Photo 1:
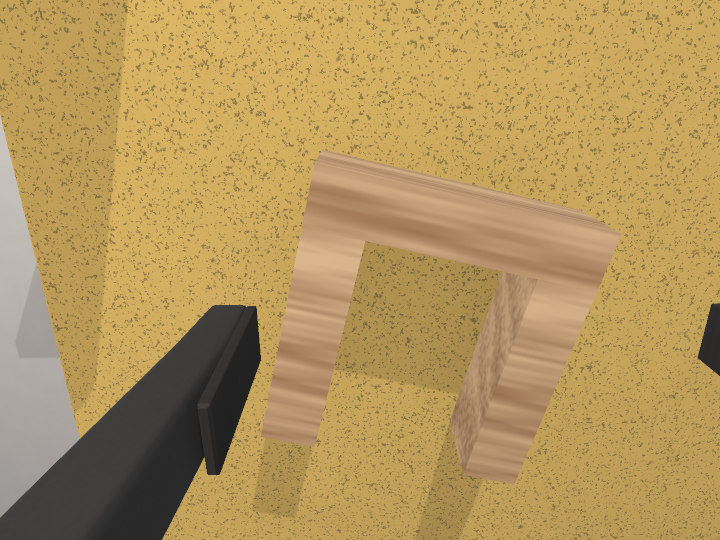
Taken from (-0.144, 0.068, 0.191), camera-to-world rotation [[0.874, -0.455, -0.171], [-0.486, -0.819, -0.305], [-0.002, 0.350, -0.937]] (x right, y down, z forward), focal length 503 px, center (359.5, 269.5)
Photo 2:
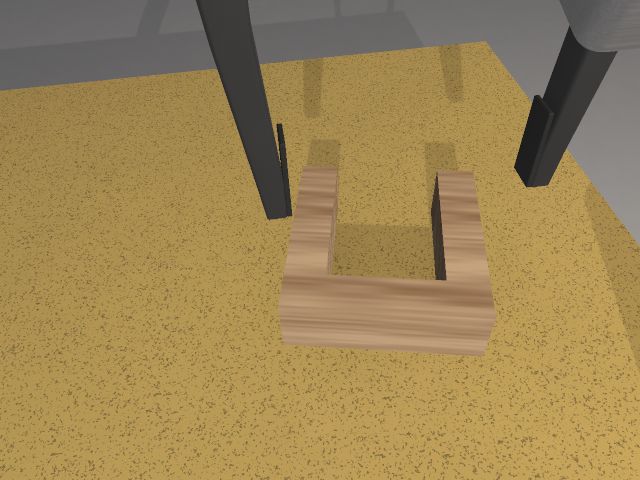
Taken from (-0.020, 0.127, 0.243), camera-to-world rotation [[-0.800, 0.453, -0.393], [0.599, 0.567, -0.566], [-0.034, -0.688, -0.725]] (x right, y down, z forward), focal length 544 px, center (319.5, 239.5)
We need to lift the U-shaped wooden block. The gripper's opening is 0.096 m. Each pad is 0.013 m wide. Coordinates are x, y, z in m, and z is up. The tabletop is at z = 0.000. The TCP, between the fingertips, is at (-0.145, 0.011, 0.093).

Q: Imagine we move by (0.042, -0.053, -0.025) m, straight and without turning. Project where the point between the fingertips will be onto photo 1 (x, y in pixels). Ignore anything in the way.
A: (673, 372)

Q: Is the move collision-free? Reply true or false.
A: true
